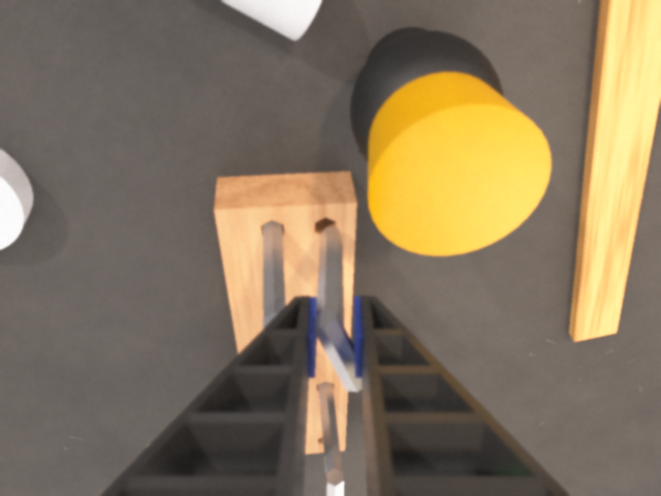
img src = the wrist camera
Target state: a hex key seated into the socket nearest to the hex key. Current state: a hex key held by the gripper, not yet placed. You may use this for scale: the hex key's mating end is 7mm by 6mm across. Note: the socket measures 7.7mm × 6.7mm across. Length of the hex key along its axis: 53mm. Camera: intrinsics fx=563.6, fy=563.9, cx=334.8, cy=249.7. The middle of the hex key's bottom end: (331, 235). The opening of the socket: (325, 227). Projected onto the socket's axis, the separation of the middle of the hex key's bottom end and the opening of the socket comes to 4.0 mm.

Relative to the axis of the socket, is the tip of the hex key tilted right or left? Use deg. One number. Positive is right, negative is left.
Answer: 4
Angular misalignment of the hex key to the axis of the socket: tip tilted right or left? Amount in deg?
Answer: 4 deg right
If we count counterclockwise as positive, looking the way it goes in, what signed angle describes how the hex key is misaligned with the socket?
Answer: 23°
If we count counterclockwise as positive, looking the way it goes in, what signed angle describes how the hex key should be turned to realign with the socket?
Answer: -23°
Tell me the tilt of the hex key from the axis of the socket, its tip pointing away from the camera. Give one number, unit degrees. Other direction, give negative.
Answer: 15
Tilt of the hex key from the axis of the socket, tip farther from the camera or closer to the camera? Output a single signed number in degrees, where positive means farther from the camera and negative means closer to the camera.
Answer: 15
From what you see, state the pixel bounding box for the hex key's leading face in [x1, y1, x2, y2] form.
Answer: [322, 227, 340, 243]
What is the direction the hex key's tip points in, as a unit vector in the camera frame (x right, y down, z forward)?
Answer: [0.00, -0.47, 0.88]
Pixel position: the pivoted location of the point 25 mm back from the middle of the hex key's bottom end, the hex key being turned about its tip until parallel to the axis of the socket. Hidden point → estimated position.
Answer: (339, 293)
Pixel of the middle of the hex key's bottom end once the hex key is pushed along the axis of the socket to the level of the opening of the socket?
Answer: (330, 227)
